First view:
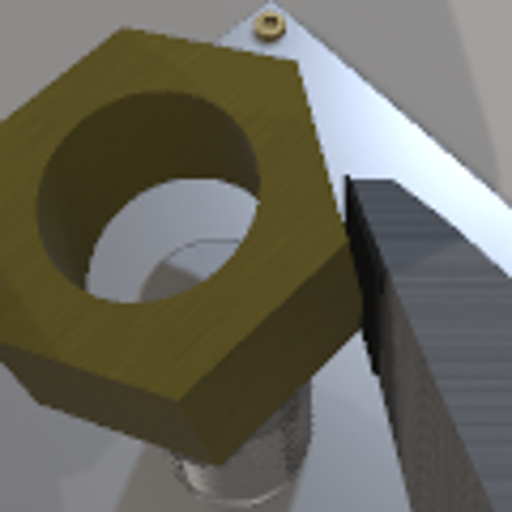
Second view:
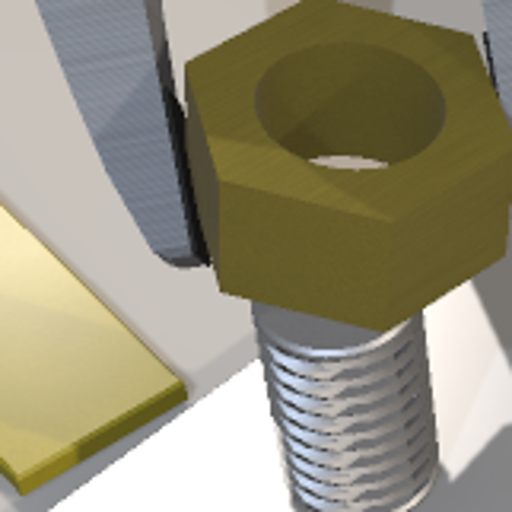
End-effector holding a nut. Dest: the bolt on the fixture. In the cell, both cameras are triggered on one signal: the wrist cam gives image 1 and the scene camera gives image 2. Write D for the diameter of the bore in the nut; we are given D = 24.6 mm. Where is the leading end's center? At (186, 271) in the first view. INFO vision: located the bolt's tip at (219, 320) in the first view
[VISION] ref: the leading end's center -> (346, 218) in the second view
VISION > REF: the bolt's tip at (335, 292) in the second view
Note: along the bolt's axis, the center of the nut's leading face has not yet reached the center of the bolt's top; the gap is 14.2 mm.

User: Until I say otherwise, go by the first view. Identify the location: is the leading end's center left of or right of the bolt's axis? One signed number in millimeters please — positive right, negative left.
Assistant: -3
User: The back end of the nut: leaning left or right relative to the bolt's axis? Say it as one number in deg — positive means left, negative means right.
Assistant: 7
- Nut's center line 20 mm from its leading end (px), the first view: (147, 191)
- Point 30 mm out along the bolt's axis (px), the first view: (201, 206)
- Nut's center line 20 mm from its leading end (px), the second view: (350, 106)
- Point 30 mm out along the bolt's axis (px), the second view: (311, 134)
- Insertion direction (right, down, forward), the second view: [-0.04, 0.63, 0.78]
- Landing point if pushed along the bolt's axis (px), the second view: (356, 290)
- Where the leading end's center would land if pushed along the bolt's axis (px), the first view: (195, 320)
